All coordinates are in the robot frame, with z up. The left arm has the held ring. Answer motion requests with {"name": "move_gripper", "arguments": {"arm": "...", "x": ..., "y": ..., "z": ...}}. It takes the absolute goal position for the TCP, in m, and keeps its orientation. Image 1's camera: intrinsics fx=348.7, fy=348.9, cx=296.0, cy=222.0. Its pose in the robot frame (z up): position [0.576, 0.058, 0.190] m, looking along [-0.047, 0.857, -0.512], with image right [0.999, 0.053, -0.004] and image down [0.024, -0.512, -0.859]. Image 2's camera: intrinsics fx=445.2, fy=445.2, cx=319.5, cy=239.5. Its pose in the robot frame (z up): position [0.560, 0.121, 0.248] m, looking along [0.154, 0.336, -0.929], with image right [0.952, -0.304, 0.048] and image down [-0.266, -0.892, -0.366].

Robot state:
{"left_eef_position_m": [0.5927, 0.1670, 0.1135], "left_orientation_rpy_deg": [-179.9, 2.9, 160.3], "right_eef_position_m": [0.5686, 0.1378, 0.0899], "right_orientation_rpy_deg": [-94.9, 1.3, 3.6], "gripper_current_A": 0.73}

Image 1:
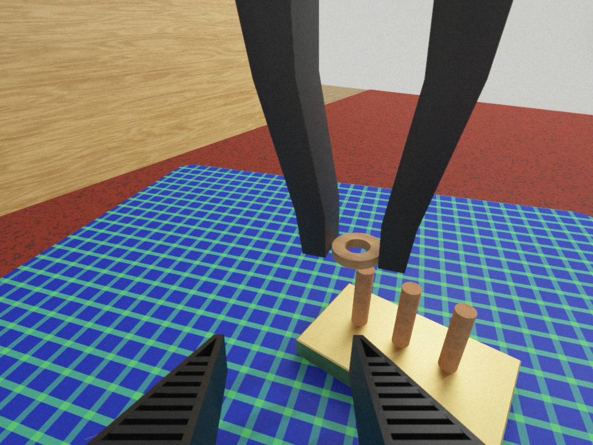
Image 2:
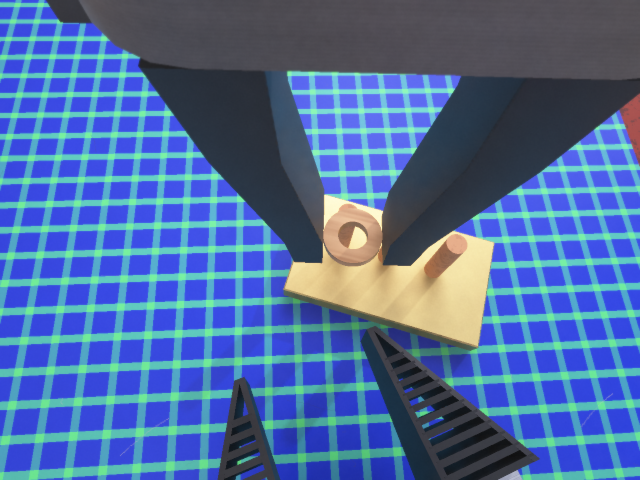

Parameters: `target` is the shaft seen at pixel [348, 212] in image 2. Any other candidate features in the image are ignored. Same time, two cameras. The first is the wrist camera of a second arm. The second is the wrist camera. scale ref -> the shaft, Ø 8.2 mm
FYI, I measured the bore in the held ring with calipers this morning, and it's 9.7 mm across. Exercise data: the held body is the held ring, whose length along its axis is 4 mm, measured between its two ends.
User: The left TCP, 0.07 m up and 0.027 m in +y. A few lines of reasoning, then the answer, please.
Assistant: Now at [0.5927, 0.1670, 0.1135]
Move by [0.0000, 0.0270, 0.0700]
x: 0.5927 + 0.0000 = 0.5927
y: 0.1670 + 0.0270 = 0.1940
z: 0.1135 + 0.0700 = 0.1835
So: {"name": "move_gripper", "arguments": {"arm": "left", "x": 0.5927, "y": 0.1940, "z": 0.1835}}
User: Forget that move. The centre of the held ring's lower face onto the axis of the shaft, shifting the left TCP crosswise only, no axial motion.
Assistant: {"name": "move_gripper", "arguments": {"arm": "left", "x": 0.6002, "y": 0.1853, "z": 0.1135}}
